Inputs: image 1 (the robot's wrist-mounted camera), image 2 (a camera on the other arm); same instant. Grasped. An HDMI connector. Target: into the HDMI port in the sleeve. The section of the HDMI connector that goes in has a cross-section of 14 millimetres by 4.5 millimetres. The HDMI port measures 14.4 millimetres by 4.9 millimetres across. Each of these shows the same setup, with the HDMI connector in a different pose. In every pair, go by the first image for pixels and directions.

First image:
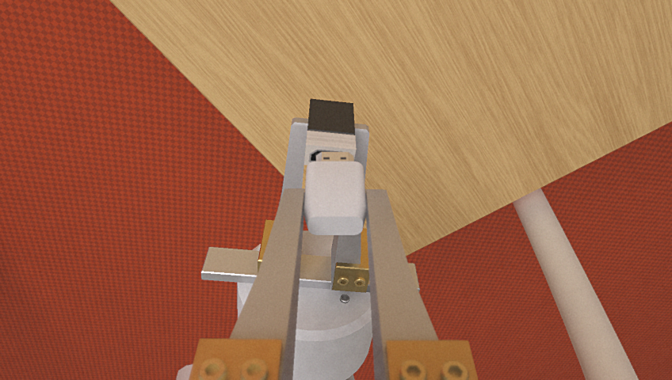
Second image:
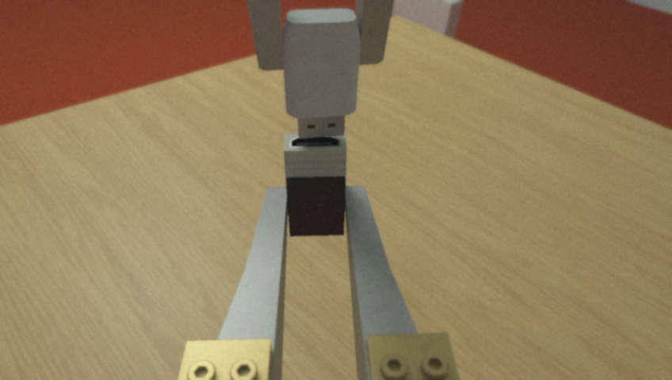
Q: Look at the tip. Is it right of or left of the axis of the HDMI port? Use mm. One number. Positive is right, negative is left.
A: 2

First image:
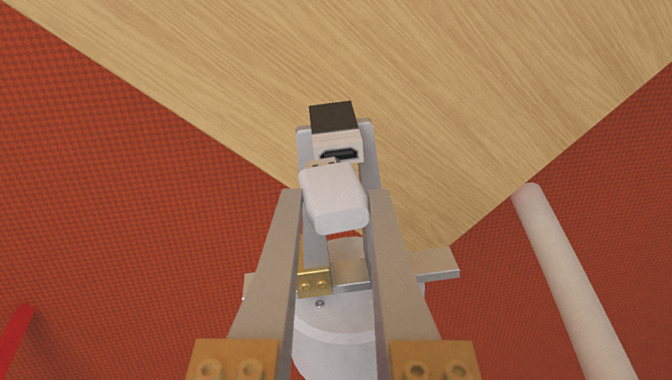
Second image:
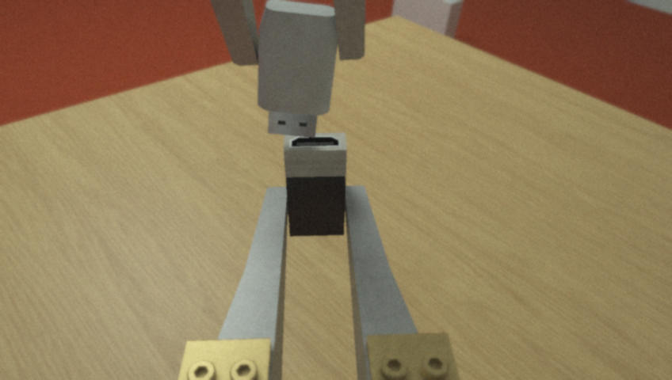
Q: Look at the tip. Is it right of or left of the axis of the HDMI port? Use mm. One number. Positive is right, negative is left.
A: -7

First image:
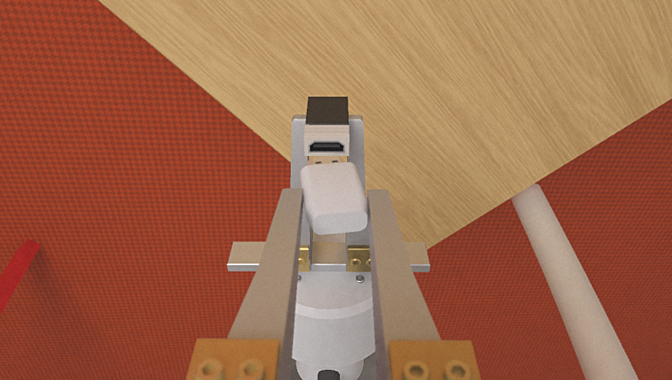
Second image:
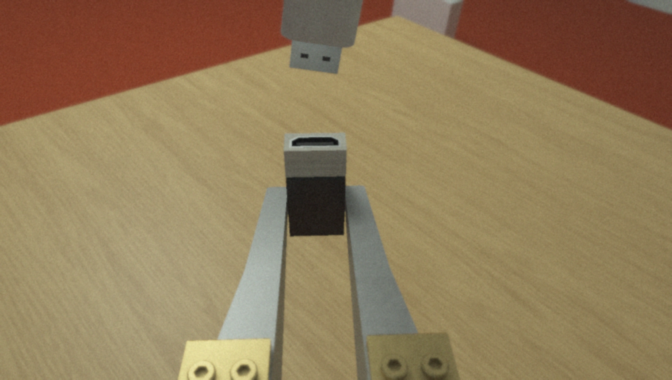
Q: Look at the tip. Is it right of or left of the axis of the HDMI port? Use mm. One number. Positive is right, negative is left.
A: 0

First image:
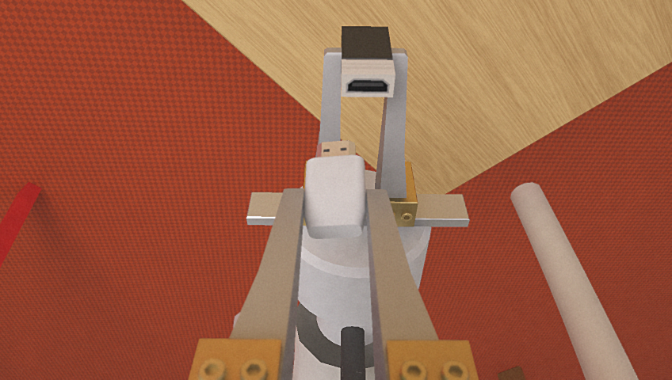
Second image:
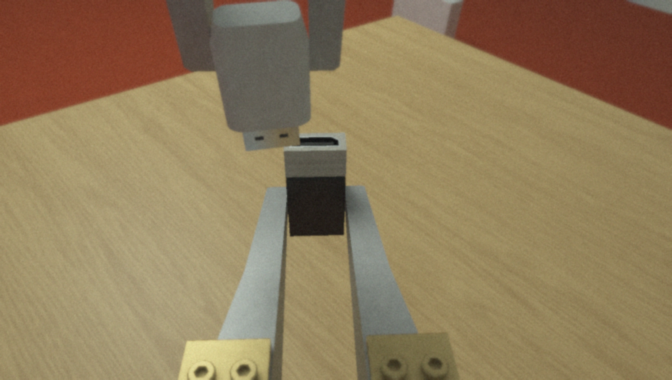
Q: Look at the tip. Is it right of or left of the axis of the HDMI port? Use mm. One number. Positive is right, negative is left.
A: -12
